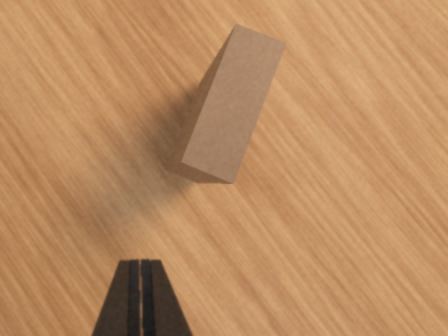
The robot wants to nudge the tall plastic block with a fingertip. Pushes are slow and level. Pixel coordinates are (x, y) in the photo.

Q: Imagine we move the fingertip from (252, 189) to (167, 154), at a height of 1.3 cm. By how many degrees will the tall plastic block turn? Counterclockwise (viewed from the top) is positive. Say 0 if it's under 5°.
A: -44
